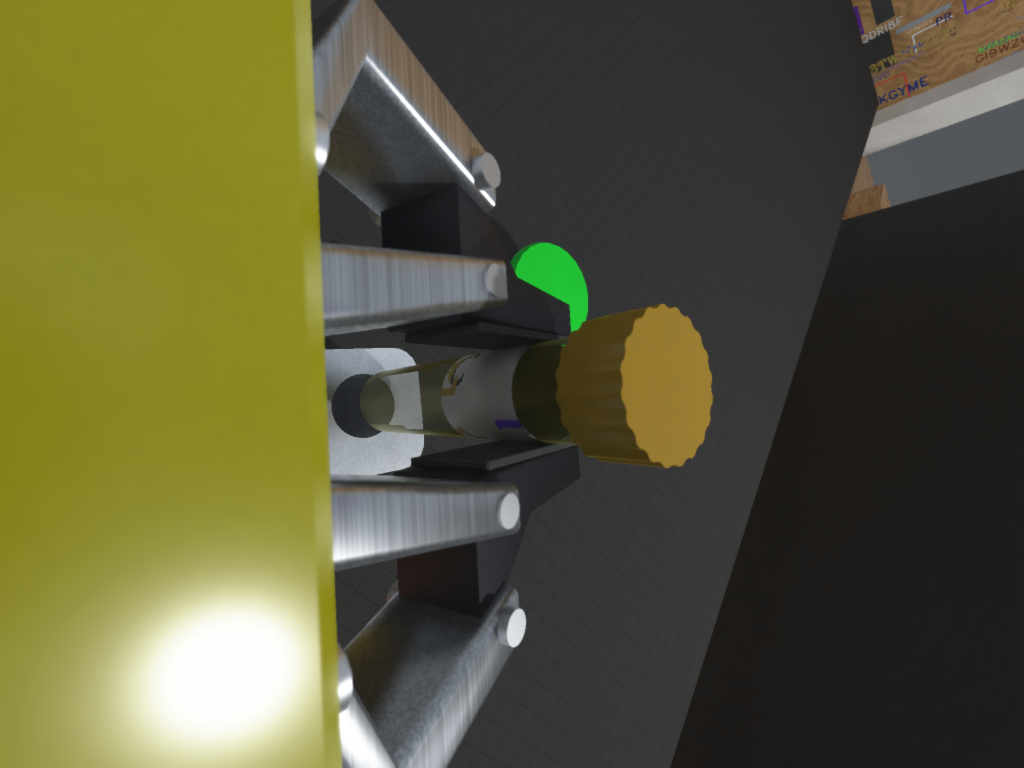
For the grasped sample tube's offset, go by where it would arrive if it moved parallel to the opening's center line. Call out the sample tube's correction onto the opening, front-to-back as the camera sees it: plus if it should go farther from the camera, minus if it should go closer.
-4.6 mm

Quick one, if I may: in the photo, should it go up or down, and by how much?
Down, 1.0 mm

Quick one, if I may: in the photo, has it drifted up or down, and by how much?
Up, 1.0 mm
